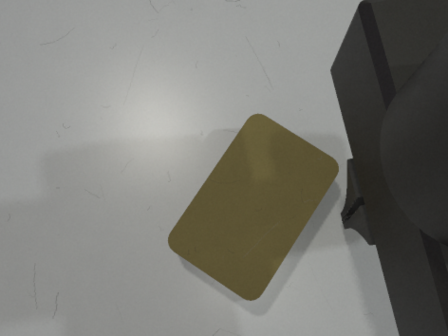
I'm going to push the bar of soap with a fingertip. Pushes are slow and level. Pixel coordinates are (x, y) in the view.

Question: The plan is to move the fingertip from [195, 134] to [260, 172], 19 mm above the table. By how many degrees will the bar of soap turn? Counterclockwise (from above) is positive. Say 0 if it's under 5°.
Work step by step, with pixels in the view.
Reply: In the view, it goes mostly right.
The center of mass is at [253, 207].
The push's line passes above the center of mass.
Pushing right, above the center of mass, turns it clockwise.
Answer: -26
